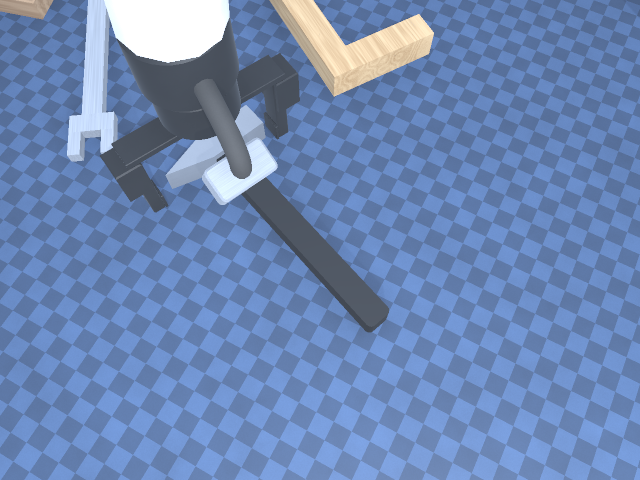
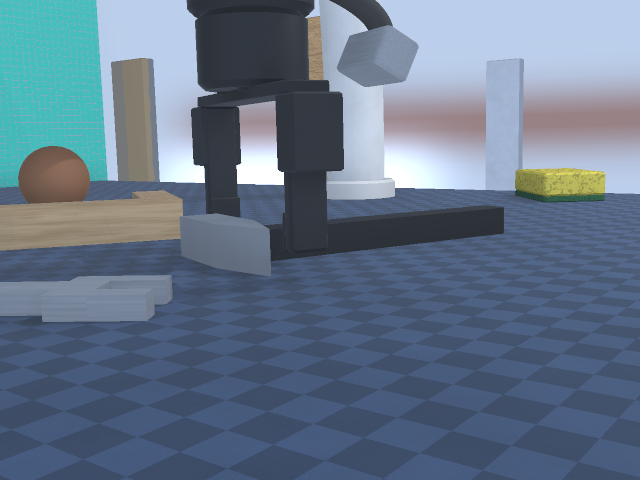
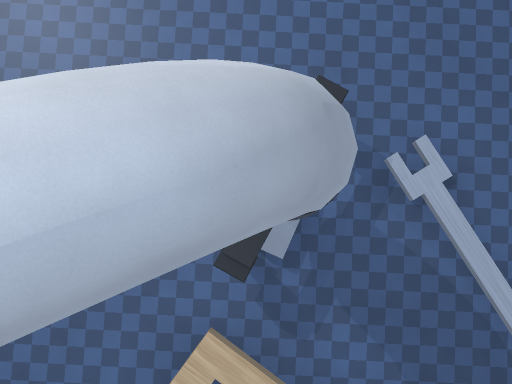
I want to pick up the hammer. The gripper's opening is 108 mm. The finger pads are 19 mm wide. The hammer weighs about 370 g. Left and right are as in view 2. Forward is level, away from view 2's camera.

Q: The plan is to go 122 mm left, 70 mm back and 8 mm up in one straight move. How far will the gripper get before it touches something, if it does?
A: All the way
